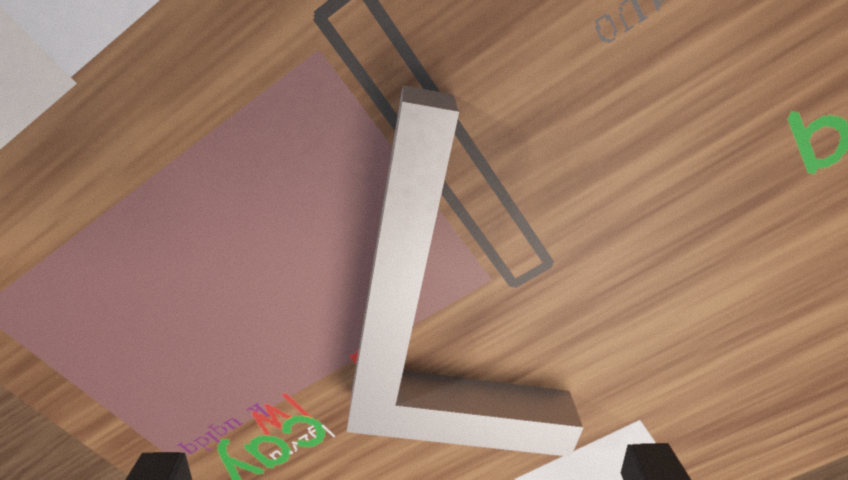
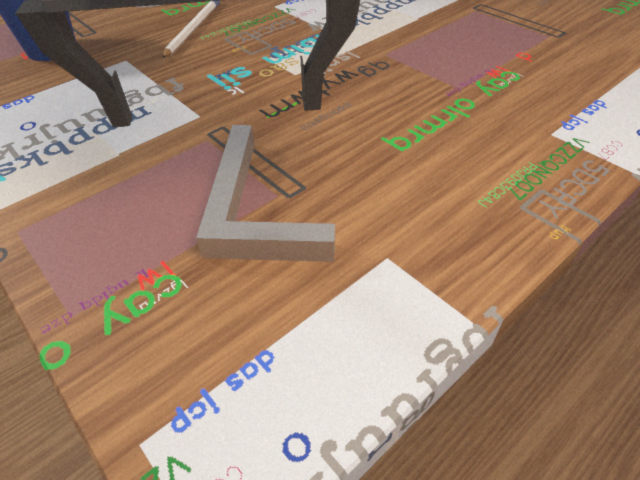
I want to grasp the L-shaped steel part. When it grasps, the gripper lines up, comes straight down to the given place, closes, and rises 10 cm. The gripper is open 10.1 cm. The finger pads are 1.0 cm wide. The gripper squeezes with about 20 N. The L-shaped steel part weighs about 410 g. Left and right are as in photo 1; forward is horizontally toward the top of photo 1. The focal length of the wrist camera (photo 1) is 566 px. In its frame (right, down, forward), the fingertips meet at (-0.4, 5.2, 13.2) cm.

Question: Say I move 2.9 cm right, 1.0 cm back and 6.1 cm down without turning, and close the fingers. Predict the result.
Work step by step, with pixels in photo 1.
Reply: Open fingertips: (343, 334) and (640, 331)
Their height above the table: 1.1 cm
Way in: clear.
The fingers overlap it by 0.7 cm from their tips.
Width at the pads: 1.4 cm
Once gripped, the pads press on it head-on.
Weight: about 410 g
Center of mass: (429, 333), 1.5 cm horizontally from the middle of where it's gripped
The pads can hold that.
Answer: It's held firmly, and lifts cleanly.

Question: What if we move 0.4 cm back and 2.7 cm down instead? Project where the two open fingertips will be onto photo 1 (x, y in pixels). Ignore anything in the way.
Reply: (226, 395) and (587, 390)
